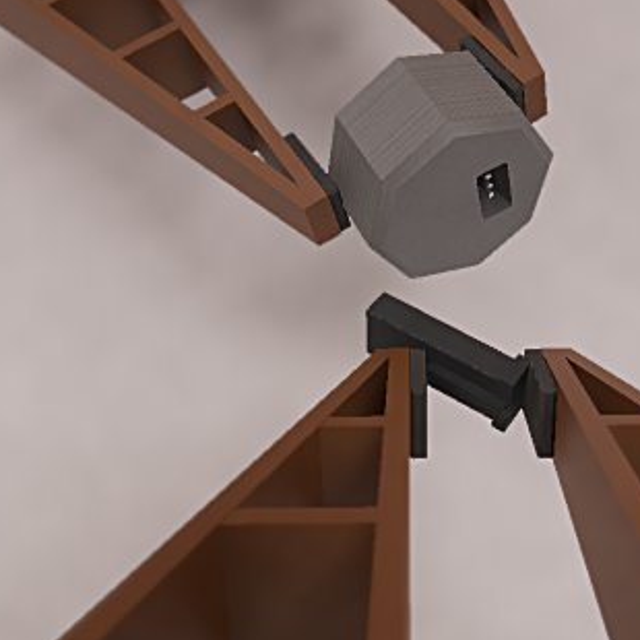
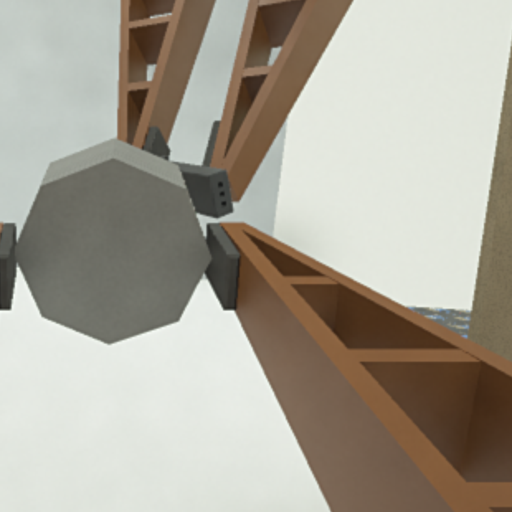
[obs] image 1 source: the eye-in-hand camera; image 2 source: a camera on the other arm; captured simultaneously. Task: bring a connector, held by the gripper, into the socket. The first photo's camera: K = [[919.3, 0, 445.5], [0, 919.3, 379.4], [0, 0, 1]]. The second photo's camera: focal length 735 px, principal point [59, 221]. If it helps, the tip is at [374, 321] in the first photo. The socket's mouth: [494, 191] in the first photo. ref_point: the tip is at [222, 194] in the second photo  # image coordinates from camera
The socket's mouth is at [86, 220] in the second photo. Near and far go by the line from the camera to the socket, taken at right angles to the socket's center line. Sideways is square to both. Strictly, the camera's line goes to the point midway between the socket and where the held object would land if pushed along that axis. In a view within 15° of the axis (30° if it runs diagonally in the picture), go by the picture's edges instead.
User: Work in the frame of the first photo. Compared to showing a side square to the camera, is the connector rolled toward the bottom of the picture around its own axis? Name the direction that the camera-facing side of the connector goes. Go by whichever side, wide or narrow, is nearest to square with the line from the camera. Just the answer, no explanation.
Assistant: no
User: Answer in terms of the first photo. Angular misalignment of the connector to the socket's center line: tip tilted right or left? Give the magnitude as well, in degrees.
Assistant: left, 27°
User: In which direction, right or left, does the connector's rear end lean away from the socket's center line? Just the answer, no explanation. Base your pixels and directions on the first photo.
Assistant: right
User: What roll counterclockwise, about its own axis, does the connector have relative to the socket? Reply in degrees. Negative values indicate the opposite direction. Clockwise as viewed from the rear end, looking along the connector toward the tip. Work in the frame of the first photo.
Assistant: -13
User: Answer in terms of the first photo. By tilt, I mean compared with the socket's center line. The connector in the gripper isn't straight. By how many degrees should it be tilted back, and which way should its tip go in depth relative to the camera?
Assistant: 15°, tip away from the camera
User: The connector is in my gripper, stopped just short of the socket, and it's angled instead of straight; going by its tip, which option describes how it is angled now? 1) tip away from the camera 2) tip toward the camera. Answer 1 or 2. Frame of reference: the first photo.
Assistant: 2
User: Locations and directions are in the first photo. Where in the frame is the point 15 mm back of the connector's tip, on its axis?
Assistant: [467, 371]
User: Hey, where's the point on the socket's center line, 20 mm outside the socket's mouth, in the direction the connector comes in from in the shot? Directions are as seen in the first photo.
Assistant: [565, 281]
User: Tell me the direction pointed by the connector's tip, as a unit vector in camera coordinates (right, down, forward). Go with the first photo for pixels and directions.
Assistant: [-0.85, -0.45, 0.28]
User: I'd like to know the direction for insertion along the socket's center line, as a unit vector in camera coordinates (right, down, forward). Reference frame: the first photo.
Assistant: [-0.46, -0.72, 0.51]
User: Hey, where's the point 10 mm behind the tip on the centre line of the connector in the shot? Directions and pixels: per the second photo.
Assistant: [192, 188]
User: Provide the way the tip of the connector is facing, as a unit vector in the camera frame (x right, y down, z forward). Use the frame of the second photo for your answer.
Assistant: [0.43, 0.16, -0.89]
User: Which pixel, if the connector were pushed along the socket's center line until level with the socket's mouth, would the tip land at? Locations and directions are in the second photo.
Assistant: [231, 213]
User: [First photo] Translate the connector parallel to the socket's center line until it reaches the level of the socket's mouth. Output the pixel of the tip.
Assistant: [337, 261]
